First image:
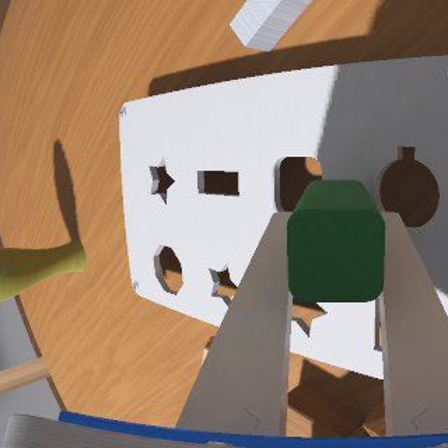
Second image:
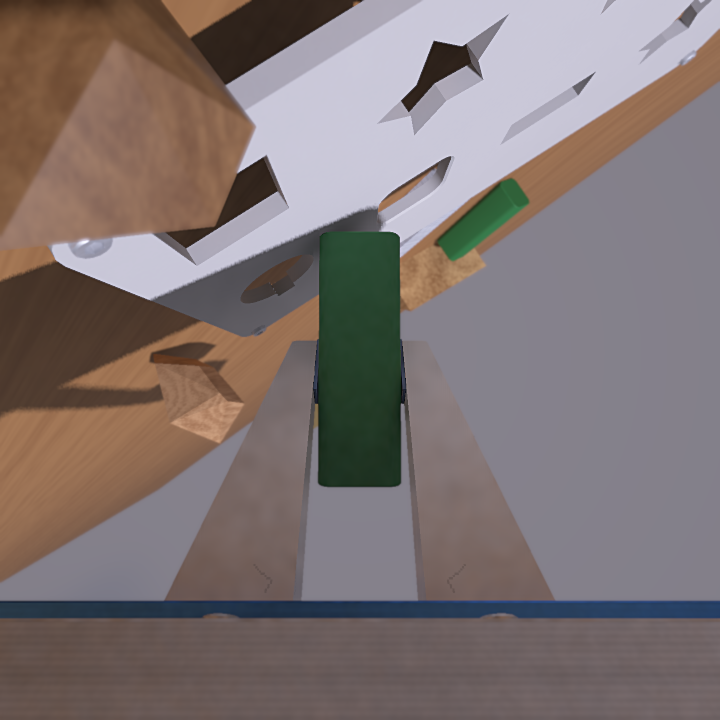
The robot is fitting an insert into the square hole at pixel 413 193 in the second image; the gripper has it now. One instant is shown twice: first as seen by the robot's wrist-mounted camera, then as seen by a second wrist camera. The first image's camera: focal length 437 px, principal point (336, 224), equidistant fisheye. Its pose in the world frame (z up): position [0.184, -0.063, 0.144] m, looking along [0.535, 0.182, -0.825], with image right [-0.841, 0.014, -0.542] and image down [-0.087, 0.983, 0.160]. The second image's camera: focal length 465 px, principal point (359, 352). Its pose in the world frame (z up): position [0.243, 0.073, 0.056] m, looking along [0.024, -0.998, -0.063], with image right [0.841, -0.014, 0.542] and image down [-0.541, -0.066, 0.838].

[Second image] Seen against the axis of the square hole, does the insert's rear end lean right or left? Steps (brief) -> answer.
Tip at (359, 243)
50 mm back along its center line: (359, 445)
If it were straight, that would be at (470, 412)
The difference has a component of 105.5 px left
At about 4.03 px/mm, that's 105.5 / 4.03 = 26.2 mm
Its rear end leans asin(26.2 / 50) = 32° that way, so its tip points right
=> left
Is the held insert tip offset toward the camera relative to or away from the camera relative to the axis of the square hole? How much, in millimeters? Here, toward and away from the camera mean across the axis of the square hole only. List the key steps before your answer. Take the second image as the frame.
The second image: tip at (359, 243), square hole at (413, 193)
The first image: tip at (335, 209), square hole at (296, 187)
Let g be the gap along the axis, d the offset away from the second image's camera, and s the offset to the right in the second image
s ≈ -18.3 mm
In the second image it looks 1.8 mm out along the axis: 0.96 g + 0.27 d + 0.02 s = 1.8
In the first image it looks 9.0 mm across the axis (down is positive): -1.0 d + 0.08 s = 9.0
Solving: g = 5.2 mm, d = -10.5 mm
=> toward, 10.5 mm
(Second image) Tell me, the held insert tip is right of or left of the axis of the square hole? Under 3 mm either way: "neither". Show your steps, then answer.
Tip at (359, 243), square hole at (413, 193)
Gap along the axis ≈ 5.1 mm
Pushed straight in, it lands at (348, 226)
Its miss has a component of 72.4 px left
Scale that way ≈ 3.95 px/mm
Offset = 72.4 / 3.95 = 18.3 mm
=> left
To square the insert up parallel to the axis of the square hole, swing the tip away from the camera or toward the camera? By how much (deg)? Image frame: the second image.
toward, 9°
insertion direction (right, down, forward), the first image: [0.54, -0.16, 0.83]
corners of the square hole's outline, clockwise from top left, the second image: (380, 199), (456, 151), (441, 189), (377, 229)
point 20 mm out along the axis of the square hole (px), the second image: (455, 255)
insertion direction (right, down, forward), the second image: [-0.54, -0.84, 0.06]
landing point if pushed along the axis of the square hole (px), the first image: (344, 207)
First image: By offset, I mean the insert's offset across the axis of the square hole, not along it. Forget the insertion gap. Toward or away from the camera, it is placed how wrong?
Too much toward the camera
